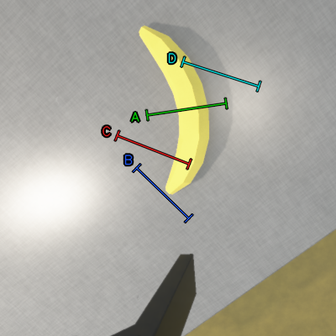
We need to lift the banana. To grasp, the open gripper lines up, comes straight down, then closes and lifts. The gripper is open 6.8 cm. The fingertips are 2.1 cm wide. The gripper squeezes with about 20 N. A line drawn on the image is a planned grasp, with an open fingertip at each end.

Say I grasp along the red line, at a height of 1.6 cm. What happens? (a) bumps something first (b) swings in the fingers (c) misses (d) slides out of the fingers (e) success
a
